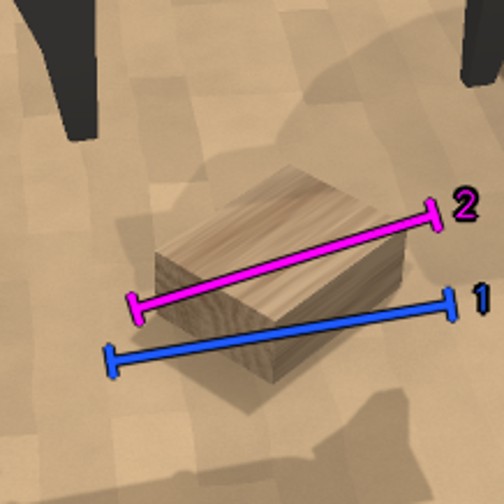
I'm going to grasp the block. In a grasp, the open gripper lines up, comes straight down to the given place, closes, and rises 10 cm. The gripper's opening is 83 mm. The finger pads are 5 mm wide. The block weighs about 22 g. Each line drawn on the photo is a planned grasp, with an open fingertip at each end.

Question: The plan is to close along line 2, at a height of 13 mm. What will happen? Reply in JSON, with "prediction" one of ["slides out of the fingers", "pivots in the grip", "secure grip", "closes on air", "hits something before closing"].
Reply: {"prediction": "secure grip"}
